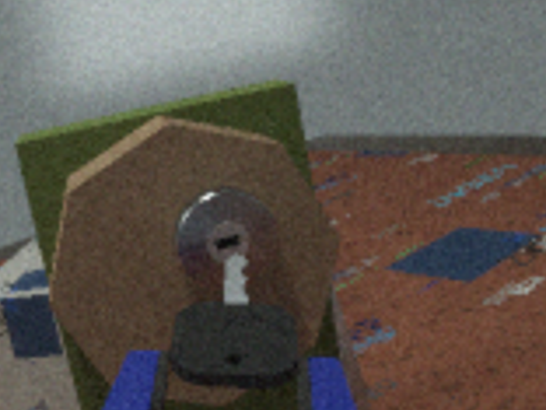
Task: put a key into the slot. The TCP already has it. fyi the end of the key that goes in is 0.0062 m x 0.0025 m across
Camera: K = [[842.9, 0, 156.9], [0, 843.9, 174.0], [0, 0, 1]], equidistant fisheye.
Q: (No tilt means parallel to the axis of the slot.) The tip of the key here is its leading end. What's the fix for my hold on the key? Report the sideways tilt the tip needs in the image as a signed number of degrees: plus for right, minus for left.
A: -12.0°
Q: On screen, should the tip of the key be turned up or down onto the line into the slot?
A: down
